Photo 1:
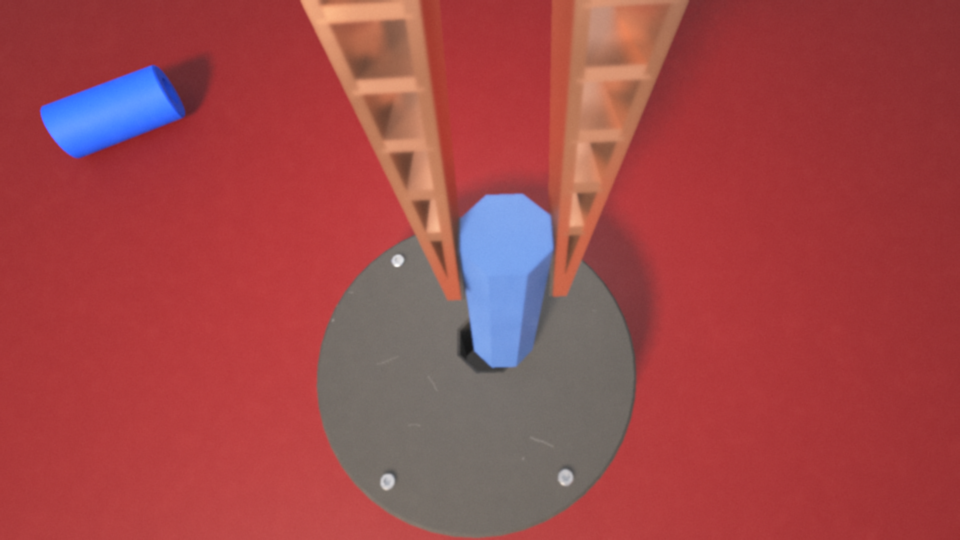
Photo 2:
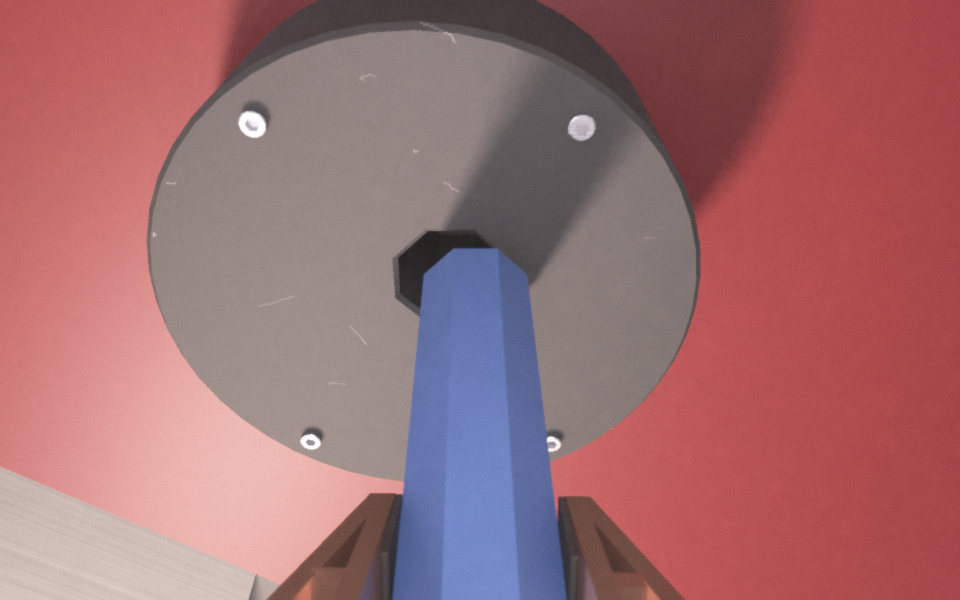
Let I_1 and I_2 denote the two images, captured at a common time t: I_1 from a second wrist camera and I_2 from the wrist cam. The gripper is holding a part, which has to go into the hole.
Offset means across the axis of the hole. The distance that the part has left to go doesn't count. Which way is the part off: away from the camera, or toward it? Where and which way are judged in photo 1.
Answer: toward
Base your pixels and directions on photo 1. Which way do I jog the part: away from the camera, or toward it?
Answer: away
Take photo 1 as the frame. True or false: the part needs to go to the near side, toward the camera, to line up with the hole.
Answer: False
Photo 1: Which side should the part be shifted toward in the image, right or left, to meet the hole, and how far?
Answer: Left, 5.0 mm
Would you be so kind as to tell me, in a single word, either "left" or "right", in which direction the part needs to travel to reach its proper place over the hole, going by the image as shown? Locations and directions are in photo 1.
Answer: left
